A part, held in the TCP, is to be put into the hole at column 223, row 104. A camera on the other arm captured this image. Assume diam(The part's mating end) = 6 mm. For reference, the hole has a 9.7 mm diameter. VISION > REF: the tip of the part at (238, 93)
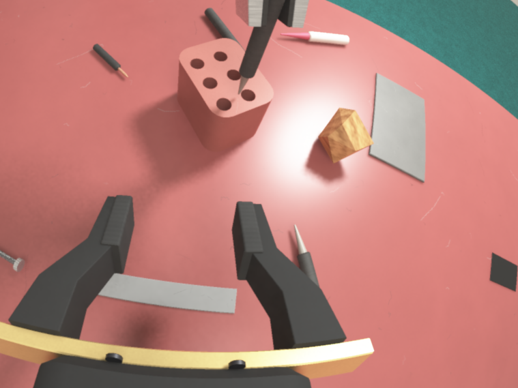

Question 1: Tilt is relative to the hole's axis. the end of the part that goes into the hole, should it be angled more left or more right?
right

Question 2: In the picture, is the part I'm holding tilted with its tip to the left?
Yes

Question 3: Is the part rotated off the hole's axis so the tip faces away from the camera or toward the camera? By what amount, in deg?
0 degrees

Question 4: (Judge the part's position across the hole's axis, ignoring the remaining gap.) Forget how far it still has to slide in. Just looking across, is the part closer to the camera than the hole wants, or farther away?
farther away

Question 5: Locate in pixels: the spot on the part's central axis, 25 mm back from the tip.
(248, 68)

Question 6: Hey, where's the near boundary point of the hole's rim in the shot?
(222, 110)

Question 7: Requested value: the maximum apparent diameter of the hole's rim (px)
16 px

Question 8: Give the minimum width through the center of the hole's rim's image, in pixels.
13 px

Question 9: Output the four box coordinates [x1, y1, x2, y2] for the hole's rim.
[216, 97, 231, 110]

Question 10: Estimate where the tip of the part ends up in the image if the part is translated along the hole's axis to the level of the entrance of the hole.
(237, 96)

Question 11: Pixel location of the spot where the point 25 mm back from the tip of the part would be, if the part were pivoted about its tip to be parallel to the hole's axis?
(246, 67)
